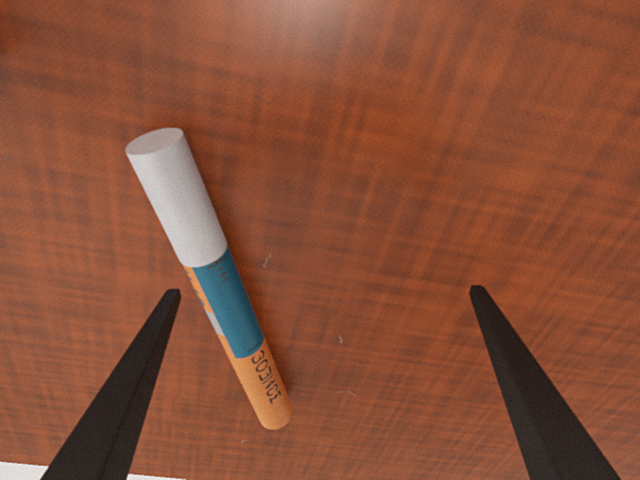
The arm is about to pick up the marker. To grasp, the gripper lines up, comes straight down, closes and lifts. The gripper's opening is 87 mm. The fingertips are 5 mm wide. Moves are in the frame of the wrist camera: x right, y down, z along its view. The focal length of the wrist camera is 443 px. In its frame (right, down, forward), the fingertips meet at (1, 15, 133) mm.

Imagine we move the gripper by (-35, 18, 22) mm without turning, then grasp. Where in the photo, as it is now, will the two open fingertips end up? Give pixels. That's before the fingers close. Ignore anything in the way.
(99, 336) and (347, 333)

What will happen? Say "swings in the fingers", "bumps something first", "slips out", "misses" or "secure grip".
misses
